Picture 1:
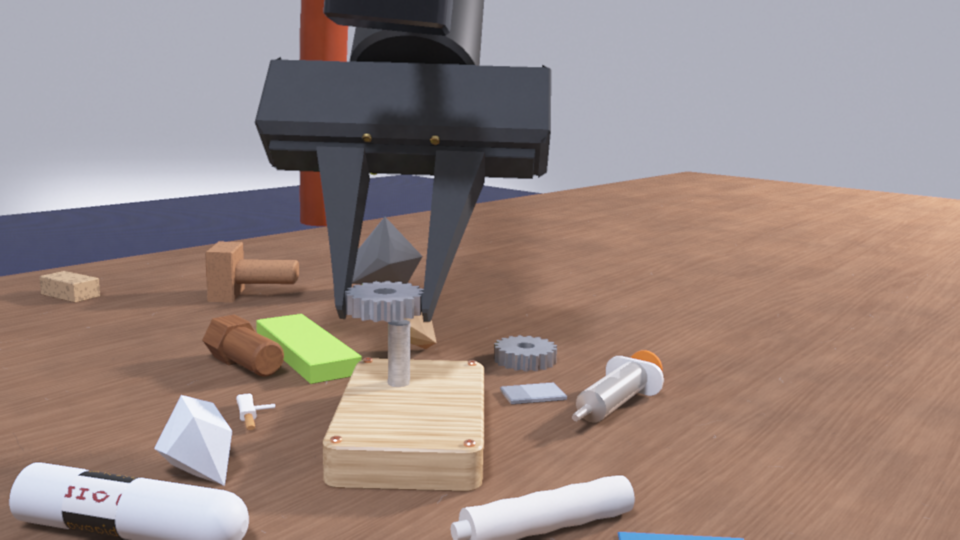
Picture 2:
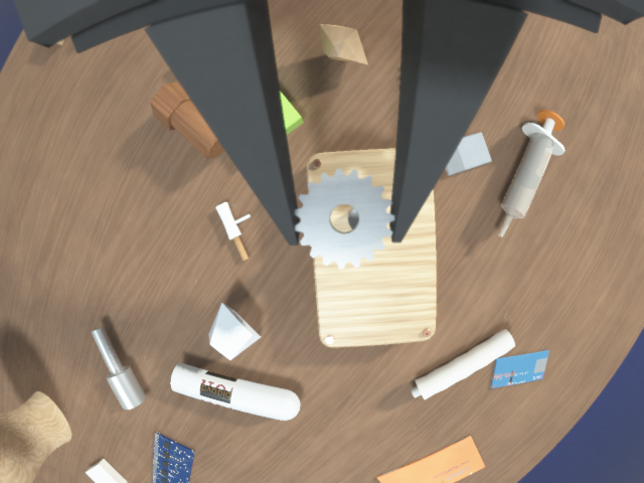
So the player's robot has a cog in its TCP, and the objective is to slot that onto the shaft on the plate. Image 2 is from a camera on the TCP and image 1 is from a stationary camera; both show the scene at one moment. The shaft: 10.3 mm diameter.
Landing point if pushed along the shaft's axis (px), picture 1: (385, 321)

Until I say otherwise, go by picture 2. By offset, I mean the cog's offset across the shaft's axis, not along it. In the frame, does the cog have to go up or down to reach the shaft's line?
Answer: It has to go down in the frame.

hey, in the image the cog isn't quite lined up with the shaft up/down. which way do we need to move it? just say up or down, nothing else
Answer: down
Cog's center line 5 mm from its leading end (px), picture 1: (385, 299)
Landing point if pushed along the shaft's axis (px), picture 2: (344, 217)

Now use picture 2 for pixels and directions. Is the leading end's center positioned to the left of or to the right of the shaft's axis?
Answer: Left
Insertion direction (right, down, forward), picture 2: [0.07, -0.10, 0.99]
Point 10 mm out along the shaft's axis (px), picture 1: (399, 301)
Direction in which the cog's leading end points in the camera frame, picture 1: [-0.02, 0.97, 0.23]
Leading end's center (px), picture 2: (344, 218)
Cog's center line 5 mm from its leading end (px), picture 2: (344, 218)
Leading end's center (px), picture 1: (385, 310)
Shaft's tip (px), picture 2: (360, 219)
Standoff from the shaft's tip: 5.3 mm
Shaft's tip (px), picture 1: (399, 322)

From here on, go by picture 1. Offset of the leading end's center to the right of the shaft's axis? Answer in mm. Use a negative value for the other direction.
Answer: -6.4

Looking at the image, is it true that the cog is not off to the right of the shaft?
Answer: Yes

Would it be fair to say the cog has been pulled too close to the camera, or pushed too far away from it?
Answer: pushed
